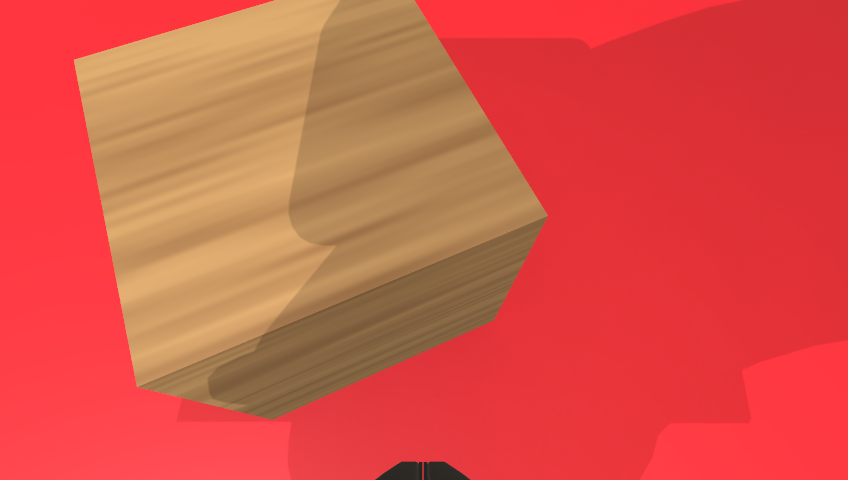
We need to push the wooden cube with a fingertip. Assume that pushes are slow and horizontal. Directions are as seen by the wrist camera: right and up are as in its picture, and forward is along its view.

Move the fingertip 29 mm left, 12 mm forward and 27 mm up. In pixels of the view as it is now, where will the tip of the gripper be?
(298, 334)

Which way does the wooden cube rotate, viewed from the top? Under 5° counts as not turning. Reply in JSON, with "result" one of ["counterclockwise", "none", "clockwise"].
{"result": "clockwise"}
